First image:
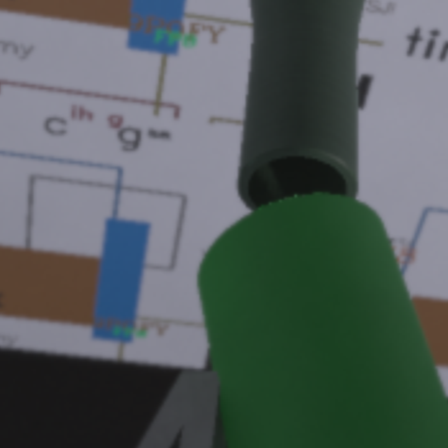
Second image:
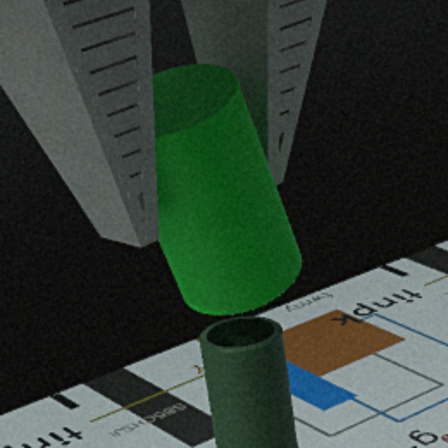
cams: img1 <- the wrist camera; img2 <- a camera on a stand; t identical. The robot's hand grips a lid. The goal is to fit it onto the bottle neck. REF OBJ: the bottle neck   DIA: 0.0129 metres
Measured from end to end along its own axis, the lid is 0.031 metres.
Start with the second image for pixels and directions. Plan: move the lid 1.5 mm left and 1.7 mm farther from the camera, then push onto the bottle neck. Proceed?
No. Tilt the lid's back end 11 degrees right and 11 degrees farther from the camera, pivoting on its leading end. Then make that move, and guide it straight on.
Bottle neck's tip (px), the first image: (297, 189)
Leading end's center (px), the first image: (293, 258)
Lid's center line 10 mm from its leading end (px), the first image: (318, 352)
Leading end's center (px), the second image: (242, 277)
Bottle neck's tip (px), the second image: (240, 332)
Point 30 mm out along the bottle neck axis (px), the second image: (213, 146)
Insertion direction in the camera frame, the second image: [0.05, 0.87, 0.48]
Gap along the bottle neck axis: 9.8 mm
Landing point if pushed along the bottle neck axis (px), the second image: (251, 335)
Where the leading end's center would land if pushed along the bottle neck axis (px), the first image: (297, 175)
